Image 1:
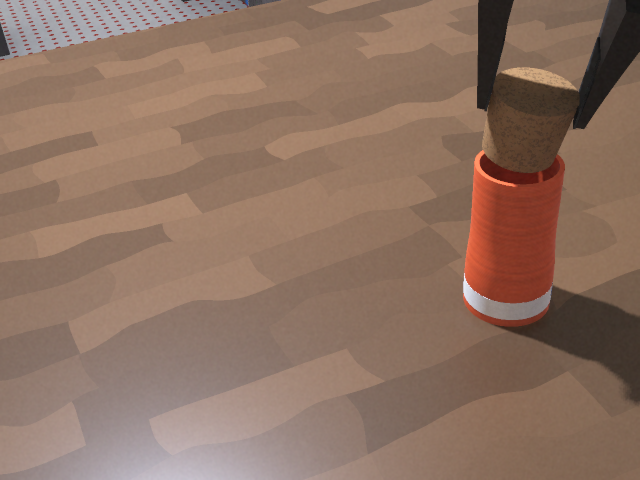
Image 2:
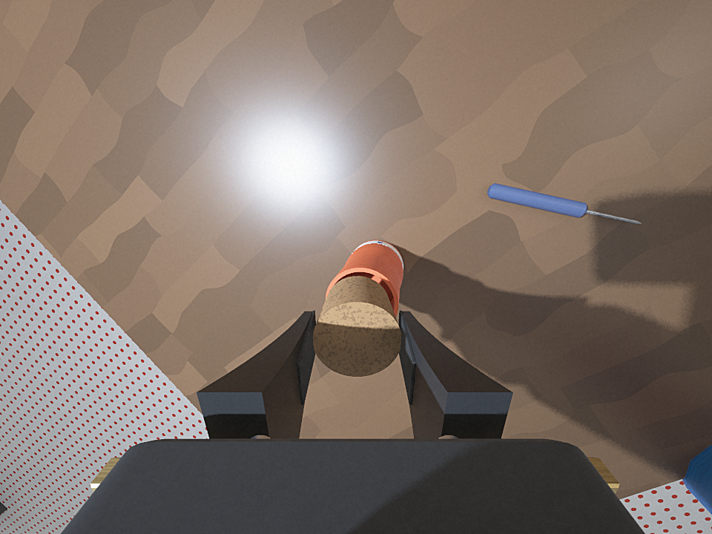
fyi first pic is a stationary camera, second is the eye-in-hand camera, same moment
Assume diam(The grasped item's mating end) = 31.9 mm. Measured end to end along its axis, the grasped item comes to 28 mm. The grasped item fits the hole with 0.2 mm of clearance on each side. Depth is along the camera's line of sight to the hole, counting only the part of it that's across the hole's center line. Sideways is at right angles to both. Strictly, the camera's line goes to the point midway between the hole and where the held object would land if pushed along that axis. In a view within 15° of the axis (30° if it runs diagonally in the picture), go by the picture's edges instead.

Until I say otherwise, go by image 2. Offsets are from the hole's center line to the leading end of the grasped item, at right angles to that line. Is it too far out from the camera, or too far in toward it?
Too far in toward the camera, 1.0 mm.

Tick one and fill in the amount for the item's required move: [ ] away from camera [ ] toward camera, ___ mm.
Away from camera, 1.0 mm

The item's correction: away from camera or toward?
Away from the camera.

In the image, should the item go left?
No

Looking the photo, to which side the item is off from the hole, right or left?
Left

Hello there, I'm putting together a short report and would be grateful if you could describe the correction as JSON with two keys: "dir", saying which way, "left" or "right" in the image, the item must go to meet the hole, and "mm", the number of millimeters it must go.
{"dir": "right", "mm": 1.4}

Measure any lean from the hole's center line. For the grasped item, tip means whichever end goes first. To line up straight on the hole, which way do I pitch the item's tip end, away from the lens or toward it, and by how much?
Away from the lens, 3°

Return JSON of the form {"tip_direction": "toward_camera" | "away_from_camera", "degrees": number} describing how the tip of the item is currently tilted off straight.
{"tip_direction": "toward_camera", "degrees": 3}

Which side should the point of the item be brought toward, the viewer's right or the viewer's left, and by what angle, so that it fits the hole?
The viewer's right, 11°

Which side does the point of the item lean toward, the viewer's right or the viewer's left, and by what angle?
The viewer's left, 11°
